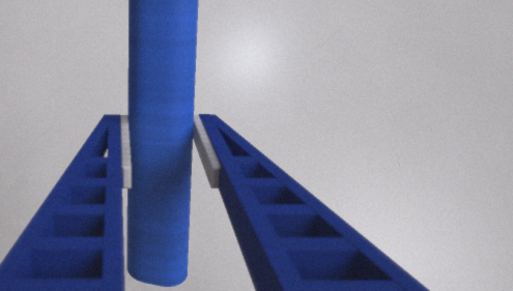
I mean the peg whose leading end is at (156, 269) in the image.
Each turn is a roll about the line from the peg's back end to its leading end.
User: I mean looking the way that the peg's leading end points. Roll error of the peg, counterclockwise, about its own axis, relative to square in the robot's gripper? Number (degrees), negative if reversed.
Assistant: -16
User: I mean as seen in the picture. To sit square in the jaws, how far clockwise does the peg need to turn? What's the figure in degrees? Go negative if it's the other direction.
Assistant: -16
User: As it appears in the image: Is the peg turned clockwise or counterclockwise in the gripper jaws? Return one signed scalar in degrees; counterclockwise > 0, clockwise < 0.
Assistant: -16
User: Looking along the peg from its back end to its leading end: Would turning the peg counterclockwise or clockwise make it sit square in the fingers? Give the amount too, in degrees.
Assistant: Counterclockwise, 16 degrees
